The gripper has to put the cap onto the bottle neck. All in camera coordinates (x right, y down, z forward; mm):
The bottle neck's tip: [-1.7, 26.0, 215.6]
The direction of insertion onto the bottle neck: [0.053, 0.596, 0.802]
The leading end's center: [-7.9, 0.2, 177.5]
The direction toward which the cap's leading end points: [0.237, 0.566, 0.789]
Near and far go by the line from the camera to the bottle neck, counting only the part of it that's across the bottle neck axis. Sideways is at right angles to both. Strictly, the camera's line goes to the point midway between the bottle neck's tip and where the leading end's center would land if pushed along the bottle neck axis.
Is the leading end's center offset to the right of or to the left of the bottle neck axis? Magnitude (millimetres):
left, 4.0 mm

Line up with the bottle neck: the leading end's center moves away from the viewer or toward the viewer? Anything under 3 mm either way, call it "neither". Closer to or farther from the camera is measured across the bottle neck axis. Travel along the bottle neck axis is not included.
neither

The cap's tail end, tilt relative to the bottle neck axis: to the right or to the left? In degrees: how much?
left, 10.7 degrees
